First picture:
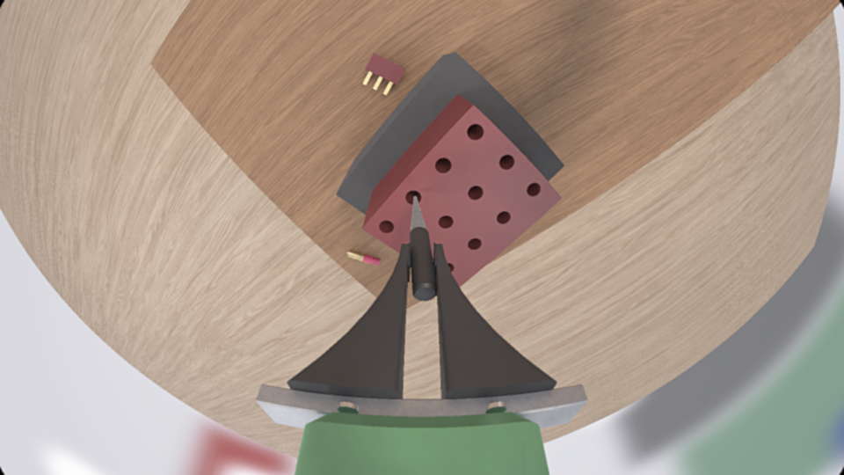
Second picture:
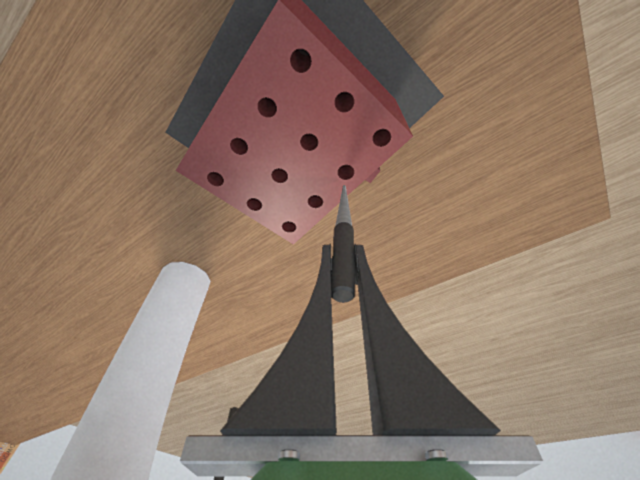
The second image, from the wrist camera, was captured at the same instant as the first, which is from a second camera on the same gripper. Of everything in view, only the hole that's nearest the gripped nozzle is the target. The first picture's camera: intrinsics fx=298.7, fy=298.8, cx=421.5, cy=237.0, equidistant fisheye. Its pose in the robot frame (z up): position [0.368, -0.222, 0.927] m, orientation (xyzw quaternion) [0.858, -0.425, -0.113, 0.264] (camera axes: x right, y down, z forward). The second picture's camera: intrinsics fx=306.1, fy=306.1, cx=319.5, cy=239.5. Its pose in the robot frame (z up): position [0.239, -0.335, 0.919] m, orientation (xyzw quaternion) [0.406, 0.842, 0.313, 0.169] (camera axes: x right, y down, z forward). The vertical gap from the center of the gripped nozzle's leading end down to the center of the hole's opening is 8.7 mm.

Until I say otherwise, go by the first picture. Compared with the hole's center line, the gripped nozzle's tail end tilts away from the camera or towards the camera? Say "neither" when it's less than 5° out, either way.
neither
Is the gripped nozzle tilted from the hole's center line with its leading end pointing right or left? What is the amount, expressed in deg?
Left, 2.0°
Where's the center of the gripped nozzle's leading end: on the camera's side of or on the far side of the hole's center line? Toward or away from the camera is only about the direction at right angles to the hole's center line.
Camera's side
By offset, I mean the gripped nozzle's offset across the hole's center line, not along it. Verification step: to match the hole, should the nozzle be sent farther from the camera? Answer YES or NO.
YES
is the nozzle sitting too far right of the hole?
yes
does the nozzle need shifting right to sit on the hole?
no
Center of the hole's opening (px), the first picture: x=413, y=197
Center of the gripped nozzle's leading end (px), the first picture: x=415, y=197
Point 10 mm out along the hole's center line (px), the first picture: x=413, y=204
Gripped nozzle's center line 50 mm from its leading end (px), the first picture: x=420, y=247
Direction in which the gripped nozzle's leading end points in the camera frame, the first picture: [-0.07, -0.56, 0.82]
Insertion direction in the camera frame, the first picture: [-0.03, -0.55, 0.83]
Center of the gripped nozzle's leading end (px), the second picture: x=344, y=186
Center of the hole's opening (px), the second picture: x=345, y=172
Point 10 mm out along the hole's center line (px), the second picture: x=346, y=181
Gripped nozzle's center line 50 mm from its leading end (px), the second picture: x=343, y=243
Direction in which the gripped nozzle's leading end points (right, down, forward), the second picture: [0.07, -0.65, 0.76]
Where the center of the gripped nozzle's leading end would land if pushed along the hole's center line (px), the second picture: x=343, y=178
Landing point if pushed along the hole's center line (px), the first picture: x=415, y=191
